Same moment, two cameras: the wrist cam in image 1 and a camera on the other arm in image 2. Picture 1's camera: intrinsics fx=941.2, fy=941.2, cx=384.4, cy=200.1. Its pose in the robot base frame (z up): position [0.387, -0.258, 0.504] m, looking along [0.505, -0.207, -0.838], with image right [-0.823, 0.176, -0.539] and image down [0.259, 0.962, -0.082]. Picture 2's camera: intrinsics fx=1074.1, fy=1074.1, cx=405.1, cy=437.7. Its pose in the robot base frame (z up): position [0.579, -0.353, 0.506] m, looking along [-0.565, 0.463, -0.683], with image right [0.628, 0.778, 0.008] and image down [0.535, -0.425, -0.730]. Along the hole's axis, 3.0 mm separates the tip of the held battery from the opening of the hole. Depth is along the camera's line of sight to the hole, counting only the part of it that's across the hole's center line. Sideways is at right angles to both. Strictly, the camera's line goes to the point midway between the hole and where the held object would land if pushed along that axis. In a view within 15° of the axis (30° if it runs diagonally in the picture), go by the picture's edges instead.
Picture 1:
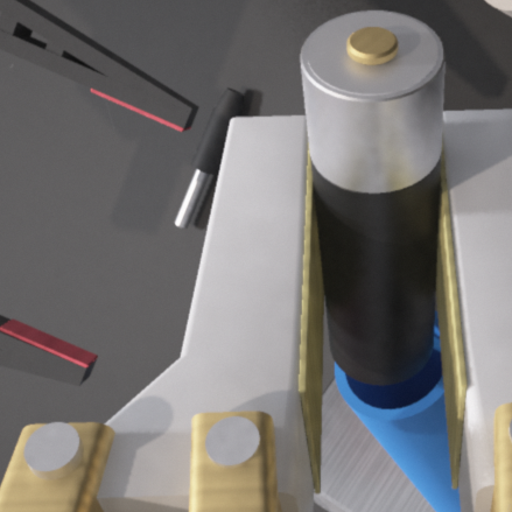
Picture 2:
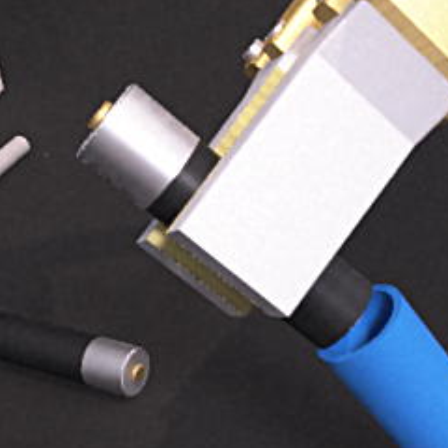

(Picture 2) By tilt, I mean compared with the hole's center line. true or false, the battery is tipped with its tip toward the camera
true
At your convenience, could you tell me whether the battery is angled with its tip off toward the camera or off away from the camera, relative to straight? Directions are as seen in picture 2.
Toward
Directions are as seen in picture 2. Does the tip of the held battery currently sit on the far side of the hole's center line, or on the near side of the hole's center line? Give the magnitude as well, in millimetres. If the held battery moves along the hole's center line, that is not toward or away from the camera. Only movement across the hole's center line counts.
1.4 mm to the near side
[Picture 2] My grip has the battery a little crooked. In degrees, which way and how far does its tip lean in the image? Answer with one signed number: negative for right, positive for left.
-11°
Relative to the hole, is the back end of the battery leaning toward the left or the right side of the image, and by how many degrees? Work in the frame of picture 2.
Toward the left side, 11 degrees
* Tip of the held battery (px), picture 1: [381, 341]
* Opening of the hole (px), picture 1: [395, 358]
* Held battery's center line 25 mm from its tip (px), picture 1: [377, 220]
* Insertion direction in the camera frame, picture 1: [0.29, 0.56, 0.77]
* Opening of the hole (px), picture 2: [357, 322]
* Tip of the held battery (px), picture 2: [346, 317]
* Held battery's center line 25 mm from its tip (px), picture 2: [232, 223]
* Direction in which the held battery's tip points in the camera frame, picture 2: [0.72, 0.57, 0.40]
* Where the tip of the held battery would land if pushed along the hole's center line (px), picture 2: [356, 329]
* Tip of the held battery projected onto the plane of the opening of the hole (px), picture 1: [388, 351]
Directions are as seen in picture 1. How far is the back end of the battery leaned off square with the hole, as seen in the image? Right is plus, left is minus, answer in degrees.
17°
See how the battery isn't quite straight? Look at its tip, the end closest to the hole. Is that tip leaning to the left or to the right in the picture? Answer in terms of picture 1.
Left
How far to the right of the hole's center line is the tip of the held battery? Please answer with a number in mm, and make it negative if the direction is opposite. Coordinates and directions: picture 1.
-0.3
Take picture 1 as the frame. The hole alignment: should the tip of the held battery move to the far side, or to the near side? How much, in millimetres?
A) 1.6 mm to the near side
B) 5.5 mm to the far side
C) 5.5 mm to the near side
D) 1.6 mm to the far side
A
